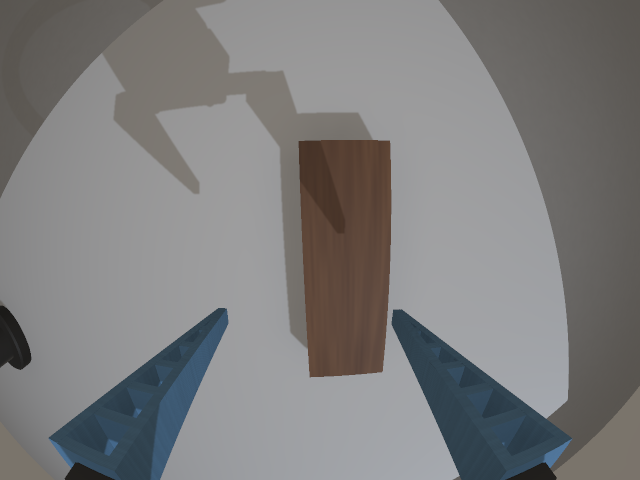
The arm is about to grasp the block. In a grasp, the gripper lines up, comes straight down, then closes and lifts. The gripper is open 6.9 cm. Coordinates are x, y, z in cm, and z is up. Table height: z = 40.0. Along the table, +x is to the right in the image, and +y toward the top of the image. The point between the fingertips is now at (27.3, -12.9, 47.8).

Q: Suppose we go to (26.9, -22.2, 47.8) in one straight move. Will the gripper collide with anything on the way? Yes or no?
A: No
